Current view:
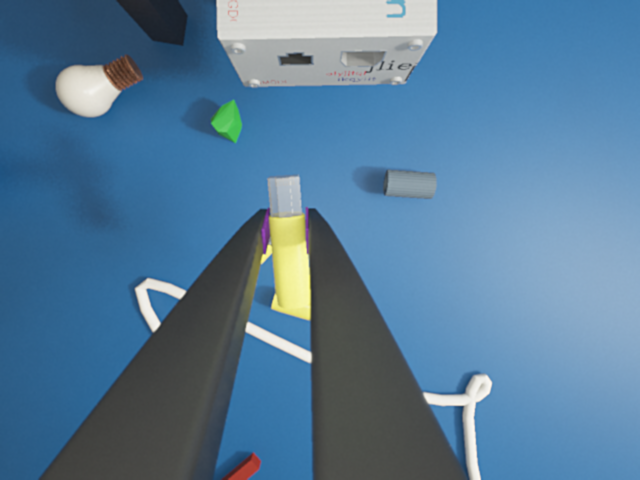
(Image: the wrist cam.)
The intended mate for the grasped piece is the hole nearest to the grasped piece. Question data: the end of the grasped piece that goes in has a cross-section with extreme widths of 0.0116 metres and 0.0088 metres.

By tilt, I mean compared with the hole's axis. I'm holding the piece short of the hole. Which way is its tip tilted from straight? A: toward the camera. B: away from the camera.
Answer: A
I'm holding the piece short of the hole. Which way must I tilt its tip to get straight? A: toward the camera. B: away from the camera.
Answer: B
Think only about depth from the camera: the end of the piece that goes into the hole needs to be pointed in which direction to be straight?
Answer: Away from the camera
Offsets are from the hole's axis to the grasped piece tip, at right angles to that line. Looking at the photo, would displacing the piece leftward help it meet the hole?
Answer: No
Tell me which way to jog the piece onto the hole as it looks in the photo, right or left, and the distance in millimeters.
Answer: Right, 5.3 millimeters
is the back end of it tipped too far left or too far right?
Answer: right
